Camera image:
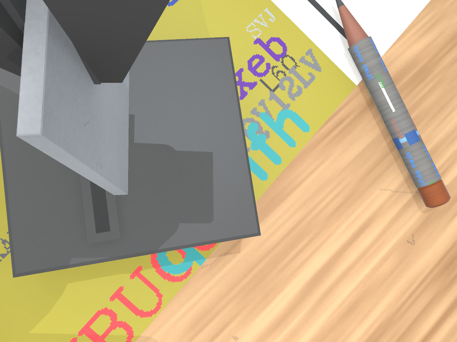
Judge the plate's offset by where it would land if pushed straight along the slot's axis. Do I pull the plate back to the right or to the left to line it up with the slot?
left
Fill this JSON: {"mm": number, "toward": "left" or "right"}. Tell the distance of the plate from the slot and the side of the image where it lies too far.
{"mm": 9.0, "toward": "right"}
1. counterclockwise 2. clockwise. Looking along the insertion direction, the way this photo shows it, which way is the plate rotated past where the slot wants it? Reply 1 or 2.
2
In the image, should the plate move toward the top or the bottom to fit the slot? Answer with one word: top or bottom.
bottom
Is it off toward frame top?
Yes
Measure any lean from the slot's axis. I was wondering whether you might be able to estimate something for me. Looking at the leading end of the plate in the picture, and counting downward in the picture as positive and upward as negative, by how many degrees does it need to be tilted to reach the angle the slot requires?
-5°
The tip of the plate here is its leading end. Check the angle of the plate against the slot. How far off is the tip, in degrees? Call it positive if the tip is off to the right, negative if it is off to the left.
+13°
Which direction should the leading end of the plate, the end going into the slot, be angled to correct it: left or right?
left
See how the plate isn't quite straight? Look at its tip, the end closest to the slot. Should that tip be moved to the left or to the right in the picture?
Left
